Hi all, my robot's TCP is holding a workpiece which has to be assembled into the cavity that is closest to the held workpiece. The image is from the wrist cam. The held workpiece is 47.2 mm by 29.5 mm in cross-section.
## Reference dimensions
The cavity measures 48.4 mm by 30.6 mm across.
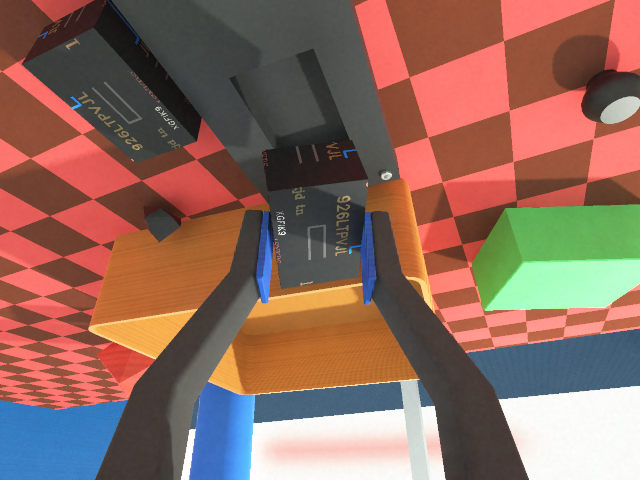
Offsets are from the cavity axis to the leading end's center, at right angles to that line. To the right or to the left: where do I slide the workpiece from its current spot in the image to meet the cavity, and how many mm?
To the left, 4 mm
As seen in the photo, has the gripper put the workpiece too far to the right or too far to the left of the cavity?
It has put it too far to the right.
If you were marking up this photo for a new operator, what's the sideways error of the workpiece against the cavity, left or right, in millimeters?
Right, 4 mm
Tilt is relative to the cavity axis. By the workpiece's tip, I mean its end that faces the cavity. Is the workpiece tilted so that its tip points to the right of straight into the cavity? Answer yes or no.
no
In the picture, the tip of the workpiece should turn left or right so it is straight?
right
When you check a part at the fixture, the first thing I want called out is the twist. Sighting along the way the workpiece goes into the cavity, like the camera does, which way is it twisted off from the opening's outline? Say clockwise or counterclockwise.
clockwise
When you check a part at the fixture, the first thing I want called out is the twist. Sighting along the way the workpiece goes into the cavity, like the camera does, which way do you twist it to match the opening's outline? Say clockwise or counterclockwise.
counterclockwise
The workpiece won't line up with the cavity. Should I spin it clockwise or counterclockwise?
Spin it 20° counterclockwise.
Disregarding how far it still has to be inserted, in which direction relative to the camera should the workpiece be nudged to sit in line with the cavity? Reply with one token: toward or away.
toward
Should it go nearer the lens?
Yes
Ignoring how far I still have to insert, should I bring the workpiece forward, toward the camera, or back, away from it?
I should bring it forward.
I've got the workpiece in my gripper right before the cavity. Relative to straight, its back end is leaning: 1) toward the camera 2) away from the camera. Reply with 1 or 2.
1
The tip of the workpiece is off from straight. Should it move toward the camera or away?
toward
